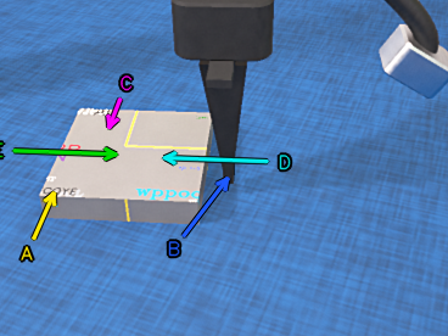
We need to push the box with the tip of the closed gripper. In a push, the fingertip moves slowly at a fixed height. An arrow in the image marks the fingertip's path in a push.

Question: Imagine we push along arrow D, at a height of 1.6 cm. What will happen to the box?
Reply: It slides along with almost no turn.
